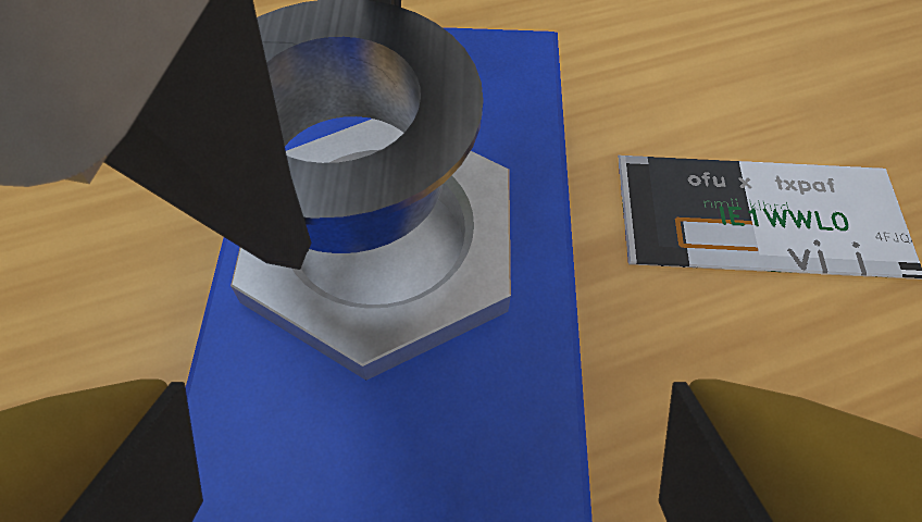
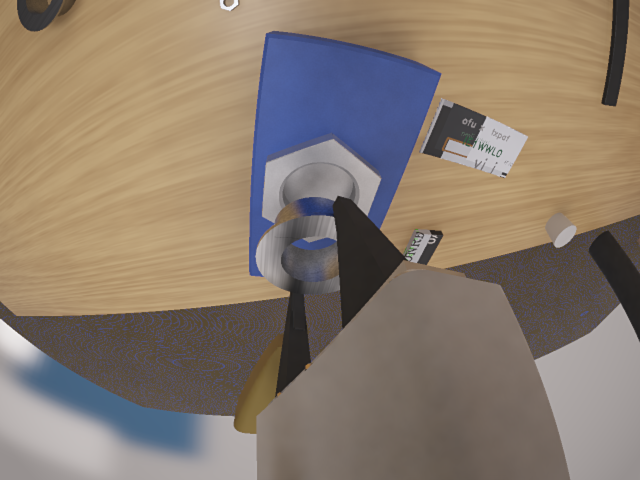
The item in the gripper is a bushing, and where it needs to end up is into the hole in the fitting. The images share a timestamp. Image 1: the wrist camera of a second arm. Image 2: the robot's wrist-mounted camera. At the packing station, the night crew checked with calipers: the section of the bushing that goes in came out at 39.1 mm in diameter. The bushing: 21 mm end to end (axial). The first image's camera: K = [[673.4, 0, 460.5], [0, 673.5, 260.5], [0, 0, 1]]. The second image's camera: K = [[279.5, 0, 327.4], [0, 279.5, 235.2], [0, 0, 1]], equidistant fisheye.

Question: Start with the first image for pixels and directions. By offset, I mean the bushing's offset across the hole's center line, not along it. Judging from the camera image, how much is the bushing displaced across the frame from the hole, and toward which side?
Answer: 4.5 mm toward the left

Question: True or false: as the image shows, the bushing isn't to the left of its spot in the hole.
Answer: False

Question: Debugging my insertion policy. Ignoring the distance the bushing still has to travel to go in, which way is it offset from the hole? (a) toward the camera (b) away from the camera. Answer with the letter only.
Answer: a

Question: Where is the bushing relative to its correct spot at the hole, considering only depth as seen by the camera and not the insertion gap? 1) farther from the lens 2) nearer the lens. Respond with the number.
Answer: 2

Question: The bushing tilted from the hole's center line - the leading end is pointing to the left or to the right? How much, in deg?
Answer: 0 degrees
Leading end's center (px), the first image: (348, 172)
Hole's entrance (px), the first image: (378, 223)
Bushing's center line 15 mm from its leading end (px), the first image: (338, 120)
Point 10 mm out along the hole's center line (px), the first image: (374, 197)
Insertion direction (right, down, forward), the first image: [-0.02, 0.52, 0.85]
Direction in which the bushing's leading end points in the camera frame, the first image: [-0.02, 0.52, 0.85]
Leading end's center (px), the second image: (313, 228)
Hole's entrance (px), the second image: (319, 197)
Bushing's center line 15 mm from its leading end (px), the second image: (314, 250)
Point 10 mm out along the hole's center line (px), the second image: (320, 208)
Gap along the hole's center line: 22.6 mm
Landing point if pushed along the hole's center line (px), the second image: (311, 201)
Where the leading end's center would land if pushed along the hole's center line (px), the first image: (360, 234)

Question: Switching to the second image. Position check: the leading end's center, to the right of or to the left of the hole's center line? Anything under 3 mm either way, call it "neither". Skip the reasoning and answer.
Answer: Left

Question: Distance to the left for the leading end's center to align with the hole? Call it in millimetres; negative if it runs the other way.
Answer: -4.5
